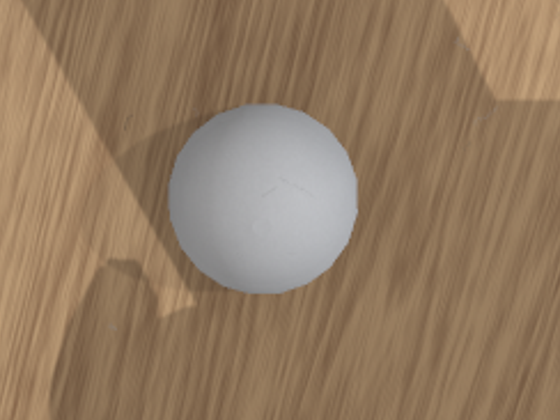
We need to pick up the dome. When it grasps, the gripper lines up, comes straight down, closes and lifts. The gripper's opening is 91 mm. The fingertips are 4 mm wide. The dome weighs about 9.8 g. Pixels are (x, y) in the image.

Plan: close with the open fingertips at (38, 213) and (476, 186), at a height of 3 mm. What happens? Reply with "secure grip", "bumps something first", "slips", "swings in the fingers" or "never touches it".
secure grip
